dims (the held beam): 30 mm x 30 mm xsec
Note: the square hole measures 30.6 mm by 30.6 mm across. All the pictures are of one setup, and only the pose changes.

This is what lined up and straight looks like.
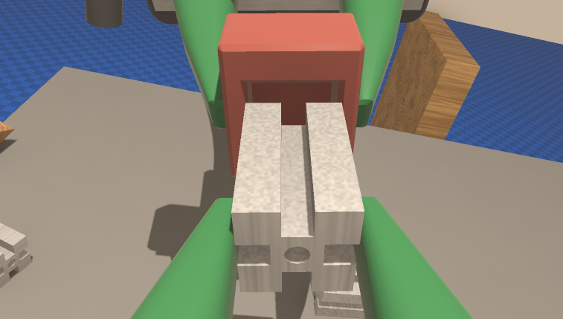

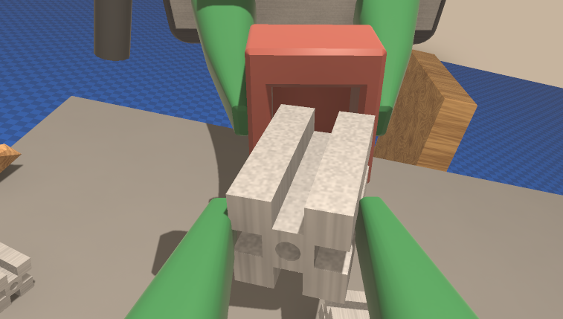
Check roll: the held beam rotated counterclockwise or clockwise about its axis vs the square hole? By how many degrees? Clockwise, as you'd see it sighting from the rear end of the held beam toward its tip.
0.6 degrees counterclockwise
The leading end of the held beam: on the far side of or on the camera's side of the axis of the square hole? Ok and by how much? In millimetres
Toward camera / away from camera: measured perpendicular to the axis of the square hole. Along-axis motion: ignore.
0.8 mm to the far side
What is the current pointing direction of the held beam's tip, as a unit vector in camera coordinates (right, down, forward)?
[0.26, -0.53, 0.81]
